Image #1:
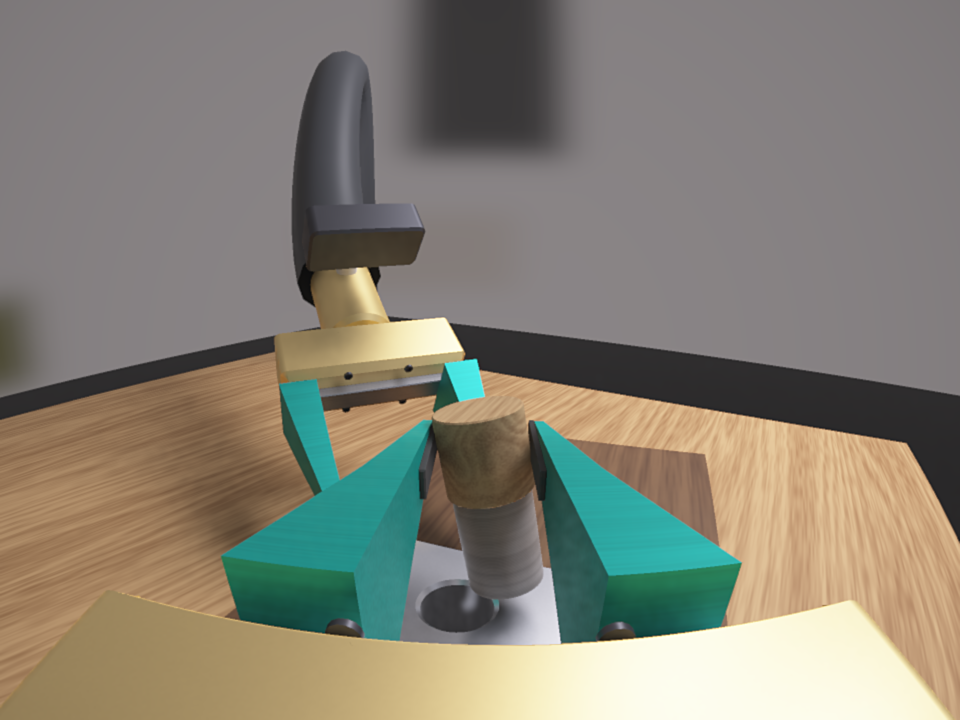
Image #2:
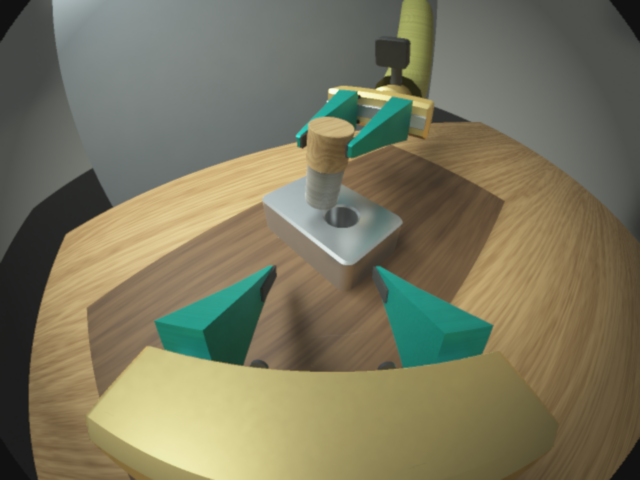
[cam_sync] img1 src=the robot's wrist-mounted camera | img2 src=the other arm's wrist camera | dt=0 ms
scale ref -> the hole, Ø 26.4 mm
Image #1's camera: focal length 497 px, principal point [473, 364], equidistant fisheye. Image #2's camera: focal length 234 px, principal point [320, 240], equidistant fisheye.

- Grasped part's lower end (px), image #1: [506, 577]
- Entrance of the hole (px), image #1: [457, 604]
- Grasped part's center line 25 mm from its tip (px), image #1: [495, 514]
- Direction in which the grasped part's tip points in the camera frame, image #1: [0.17, 0.97, 0.16]
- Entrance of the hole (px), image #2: [341, 215]
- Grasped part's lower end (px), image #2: [321, 197]
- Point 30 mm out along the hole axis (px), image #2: [343, 182]
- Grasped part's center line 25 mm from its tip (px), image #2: [325, 172]
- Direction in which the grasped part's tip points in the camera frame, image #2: [-0.10, 0.59, 0.80]
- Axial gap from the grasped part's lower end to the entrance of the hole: 12.0 mm
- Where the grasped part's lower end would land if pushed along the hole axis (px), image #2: [321, 210]
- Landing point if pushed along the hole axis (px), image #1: [505, 602]
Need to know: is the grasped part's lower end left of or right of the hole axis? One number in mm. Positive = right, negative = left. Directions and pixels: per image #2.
-15.7
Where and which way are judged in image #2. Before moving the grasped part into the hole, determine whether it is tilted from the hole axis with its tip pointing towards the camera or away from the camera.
Away
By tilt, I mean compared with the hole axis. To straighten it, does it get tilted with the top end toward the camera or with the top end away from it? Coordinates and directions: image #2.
Top away
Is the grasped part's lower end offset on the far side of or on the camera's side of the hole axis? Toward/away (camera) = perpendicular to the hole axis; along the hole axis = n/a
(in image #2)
Far side
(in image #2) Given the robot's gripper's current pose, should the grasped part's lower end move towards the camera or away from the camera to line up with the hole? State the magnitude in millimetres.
6.3 mm towards
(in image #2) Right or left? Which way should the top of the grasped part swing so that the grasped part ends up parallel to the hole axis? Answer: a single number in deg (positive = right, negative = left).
-7
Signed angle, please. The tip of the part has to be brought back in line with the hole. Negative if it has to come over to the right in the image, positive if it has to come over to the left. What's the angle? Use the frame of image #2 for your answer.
-7°
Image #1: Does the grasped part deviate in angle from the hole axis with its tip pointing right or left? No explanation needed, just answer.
Right
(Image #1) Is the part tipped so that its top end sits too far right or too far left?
left
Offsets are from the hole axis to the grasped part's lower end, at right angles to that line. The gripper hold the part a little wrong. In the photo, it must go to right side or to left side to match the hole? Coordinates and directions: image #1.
Left side
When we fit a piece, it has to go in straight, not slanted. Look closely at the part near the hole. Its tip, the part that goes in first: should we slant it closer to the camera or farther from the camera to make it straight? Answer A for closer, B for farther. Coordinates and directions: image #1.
B
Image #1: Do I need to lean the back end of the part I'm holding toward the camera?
Yes.
